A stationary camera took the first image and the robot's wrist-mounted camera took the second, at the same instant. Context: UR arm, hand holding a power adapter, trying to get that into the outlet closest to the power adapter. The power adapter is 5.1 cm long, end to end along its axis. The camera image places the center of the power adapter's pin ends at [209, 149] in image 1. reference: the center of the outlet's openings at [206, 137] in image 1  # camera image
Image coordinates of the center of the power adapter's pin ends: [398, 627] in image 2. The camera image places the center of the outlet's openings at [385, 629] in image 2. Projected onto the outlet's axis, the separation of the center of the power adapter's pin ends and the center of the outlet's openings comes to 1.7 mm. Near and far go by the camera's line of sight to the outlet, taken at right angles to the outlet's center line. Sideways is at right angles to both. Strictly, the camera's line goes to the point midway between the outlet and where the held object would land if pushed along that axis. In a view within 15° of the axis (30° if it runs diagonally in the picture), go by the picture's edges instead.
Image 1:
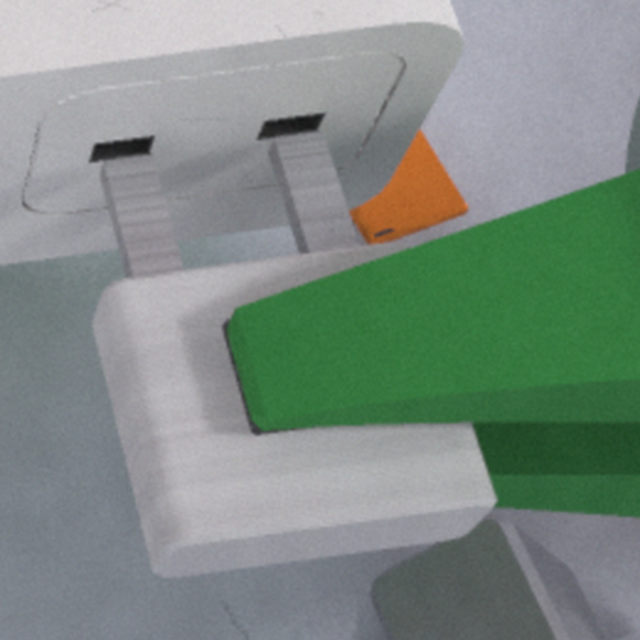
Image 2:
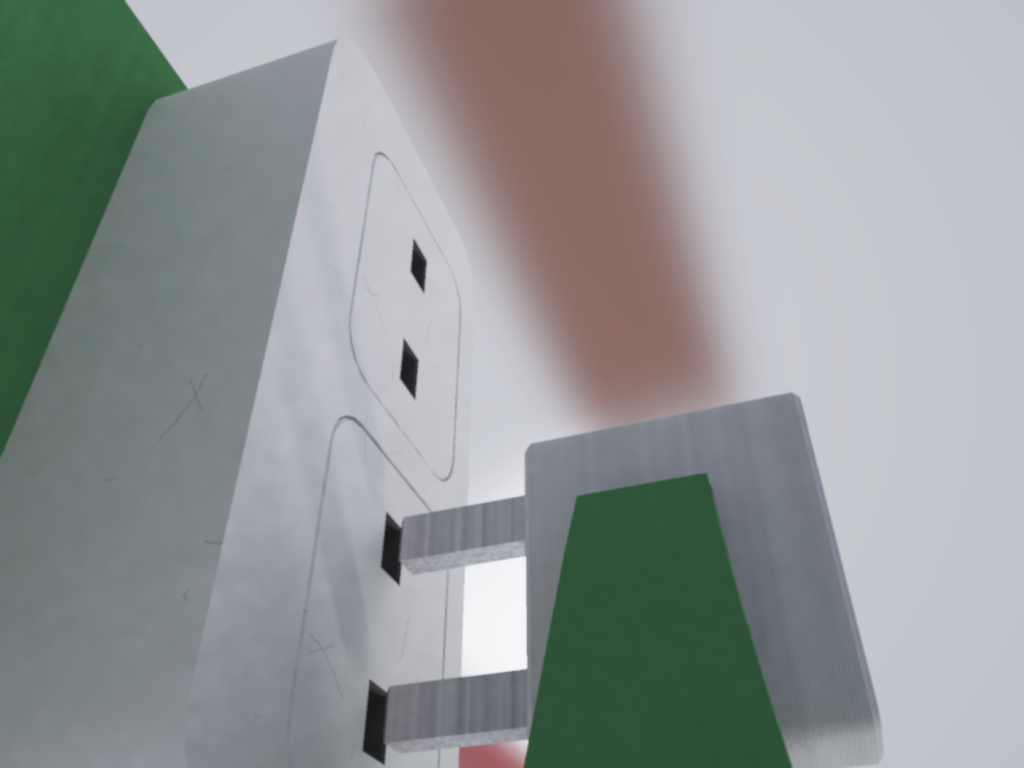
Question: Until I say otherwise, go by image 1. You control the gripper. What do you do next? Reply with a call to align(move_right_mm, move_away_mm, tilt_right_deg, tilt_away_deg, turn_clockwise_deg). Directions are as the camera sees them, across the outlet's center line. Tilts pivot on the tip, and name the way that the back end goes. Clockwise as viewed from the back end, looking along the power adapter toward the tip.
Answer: align(0.0, 0.0, 0, 0, 0)
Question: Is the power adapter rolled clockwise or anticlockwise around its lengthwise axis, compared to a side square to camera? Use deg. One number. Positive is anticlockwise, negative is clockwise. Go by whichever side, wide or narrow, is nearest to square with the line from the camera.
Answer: -16.3
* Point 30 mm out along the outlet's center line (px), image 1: [269, 356]
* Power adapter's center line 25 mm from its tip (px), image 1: [262, 331]
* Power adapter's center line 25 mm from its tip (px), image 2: [598, 598]
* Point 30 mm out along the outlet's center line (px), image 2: [627, 594]
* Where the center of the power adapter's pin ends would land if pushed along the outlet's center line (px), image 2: [385, 629]
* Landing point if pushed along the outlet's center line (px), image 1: [206, 138]
